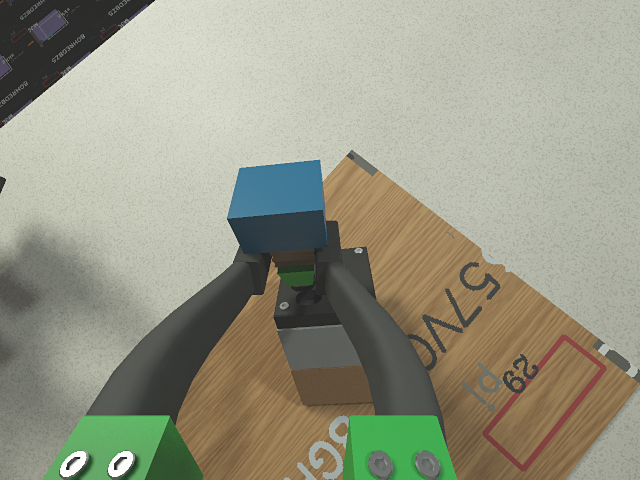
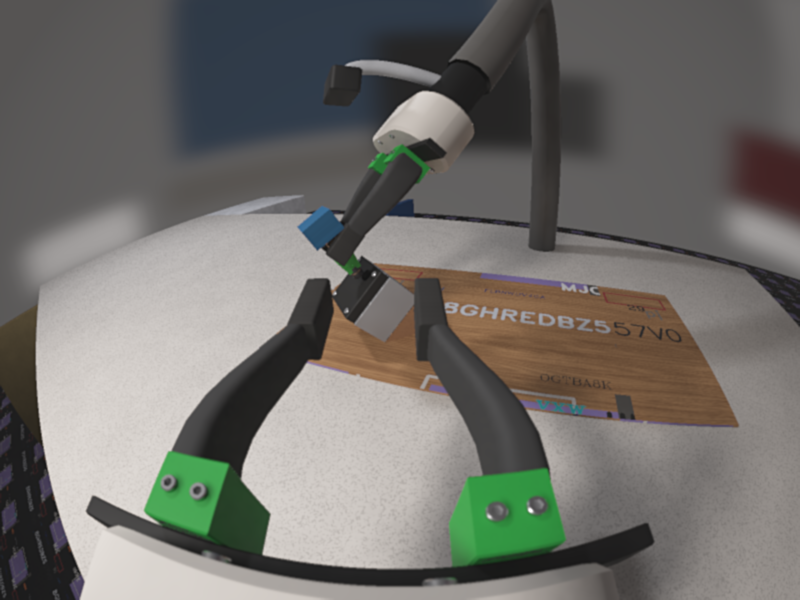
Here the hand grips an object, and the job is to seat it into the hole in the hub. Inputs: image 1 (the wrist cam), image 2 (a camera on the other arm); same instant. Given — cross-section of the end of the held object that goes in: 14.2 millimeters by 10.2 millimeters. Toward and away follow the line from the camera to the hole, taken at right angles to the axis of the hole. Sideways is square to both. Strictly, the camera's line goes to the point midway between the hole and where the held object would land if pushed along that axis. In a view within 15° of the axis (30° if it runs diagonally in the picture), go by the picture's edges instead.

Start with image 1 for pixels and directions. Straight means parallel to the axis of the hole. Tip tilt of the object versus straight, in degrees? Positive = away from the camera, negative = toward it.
+14.2°
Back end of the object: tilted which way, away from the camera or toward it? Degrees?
Toward the camera, 14.2°
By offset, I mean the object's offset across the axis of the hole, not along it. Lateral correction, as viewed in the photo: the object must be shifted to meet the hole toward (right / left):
Right
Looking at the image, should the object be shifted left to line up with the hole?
No
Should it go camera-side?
Yes.
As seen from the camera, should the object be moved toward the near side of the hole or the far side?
near
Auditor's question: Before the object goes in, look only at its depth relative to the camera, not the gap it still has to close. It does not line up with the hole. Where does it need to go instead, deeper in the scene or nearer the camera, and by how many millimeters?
Nearer the camera, 4 mm
